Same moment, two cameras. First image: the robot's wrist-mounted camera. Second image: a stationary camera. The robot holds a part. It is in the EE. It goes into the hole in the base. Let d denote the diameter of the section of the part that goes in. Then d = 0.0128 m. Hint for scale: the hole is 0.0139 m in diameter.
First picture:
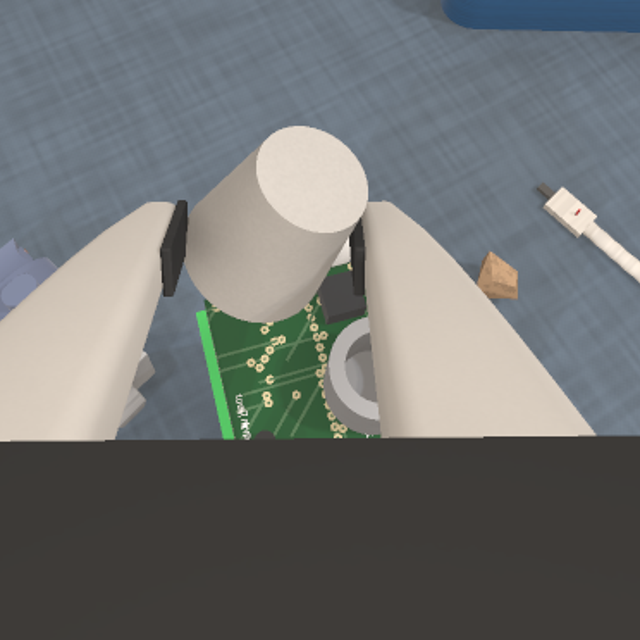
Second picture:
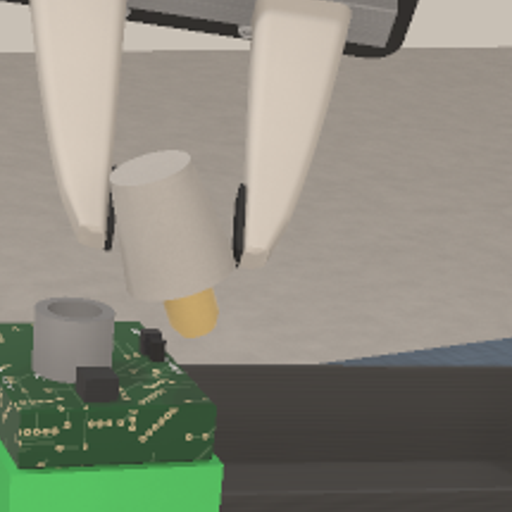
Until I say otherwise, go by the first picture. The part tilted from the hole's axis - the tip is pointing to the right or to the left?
Left

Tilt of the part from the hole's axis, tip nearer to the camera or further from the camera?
Nearer

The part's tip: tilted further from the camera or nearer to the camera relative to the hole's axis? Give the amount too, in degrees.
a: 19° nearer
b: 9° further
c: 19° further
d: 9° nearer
d

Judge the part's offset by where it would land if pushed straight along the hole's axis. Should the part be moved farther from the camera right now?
No

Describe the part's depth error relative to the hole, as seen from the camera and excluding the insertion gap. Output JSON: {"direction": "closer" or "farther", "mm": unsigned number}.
{"direction": "farther", "mm": 10.9}
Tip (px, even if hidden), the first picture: (228,283)
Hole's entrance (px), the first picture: (380,366)
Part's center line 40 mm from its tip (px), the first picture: (305,187)
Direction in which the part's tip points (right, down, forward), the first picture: [-0.41, 0.54, 0.74]
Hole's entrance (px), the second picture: (75,309)
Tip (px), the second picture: (198,329)
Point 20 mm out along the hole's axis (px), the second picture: (79,232)
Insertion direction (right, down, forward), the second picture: [-0.12, 0.90, 0.41]
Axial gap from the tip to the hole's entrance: 2.3 mm
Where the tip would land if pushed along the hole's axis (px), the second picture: (197,337)
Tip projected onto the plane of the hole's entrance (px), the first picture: (228,287)
